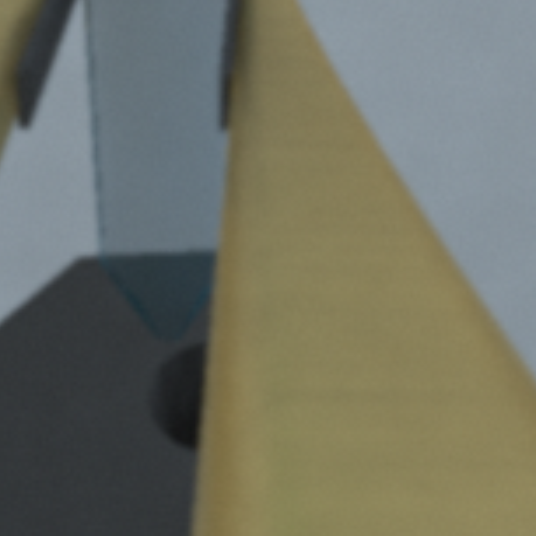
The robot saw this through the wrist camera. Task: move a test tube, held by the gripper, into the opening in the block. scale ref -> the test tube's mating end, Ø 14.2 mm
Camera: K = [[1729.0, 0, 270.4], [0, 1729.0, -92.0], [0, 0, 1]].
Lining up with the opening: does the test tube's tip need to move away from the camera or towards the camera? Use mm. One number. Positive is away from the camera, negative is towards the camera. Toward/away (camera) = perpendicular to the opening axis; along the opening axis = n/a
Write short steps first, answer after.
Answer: Tip at (168,329), opening at (210,395)
Gap along the axis ≈ 16.4 mm
Pushed straight in, it lands at (173,410)
Its miss has a component of 12.0 px towards the camera
Scale that way ≈ 7.53 px/mm
Offset = 12.0 / 7.53 = 1.6 mm
So: +1.6
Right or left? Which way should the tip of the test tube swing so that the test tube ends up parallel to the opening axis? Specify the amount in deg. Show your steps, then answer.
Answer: Tip at (168,329)
30 mm back along its center line: (162,127)
If it were straight, that would be at (158,153)
The difference has a component of 4.4 px right
At about 10.08 px/mm, that's 4.4 / 10.08 = 0.4 mm
Its back end leans asin(0.4 / 30) = 1° that way, so its tip points left
So: right, 1 deg
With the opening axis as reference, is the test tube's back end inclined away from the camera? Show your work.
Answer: If it were straight, the test tube would be seen about 34° from end-on
It's seen about 41° from end-on
Its back end leans 41 - 34 = 7° away from the camera, so its tip points towards the camera
So: yes
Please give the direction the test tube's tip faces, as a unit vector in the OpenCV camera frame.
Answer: [-0.01, 0.82, 0.58]
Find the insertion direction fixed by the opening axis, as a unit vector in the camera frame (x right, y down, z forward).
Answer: [-0.01, 0.74, 0.67]
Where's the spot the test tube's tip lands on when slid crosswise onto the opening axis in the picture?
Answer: (208,314)
